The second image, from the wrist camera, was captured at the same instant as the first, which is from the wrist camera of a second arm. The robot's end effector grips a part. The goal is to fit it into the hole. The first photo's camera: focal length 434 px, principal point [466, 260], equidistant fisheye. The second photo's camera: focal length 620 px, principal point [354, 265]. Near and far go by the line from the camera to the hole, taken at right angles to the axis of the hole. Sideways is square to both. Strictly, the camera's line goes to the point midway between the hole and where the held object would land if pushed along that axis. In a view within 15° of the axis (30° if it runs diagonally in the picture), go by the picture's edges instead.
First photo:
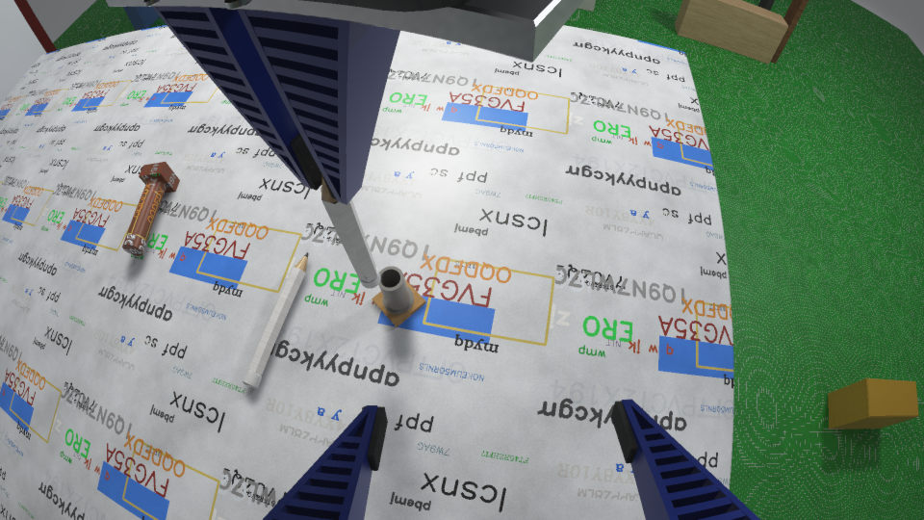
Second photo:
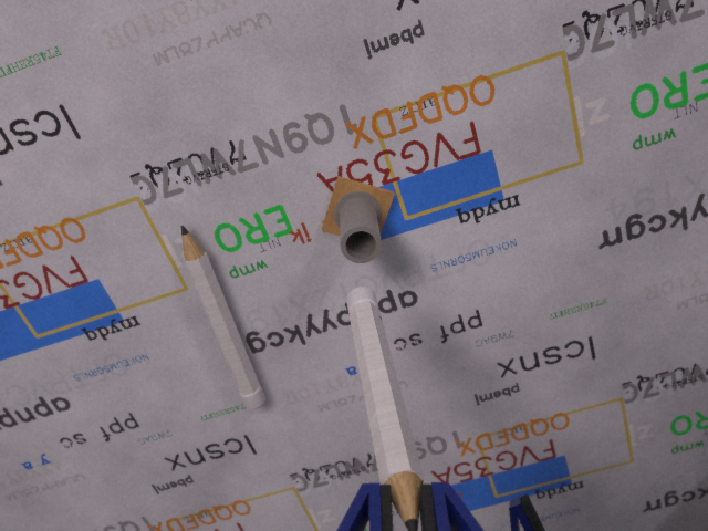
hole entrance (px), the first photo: [390, 278]
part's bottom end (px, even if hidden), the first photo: [370, 279]
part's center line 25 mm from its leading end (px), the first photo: [361, 258]
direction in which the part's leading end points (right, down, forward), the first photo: [-0.04, 0.40, 0.91]
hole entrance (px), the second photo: [360, 245]
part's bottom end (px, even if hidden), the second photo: [361, 297]
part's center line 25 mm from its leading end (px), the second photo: [371, 343]
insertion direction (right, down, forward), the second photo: [-0.03, -0.46, 0.89]
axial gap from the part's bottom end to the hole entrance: 17 mm
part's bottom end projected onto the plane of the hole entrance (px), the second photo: [358, 272]
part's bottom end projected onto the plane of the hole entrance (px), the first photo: [377, 294]

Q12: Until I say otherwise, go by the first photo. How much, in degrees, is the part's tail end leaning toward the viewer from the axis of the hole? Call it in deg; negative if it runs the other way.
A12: 4.9

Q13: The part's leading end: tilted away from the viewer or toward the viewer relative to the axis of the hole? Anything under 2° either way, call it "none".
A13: away

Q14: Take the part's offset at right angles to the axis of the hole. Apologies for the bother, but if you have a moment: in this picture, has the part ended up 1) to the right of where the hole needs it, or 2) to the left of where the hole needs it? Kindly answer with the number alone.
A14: 2

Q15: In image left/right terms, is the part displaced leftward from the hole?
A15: Yes

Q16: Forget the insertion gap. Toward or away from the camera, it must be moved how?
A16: Away from the camera

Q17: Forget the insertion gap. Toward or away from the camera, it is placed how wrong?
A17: Too much toward the camera

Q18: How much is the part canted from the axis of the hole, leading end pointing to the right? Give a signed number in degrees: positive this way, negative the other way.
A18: -0.8
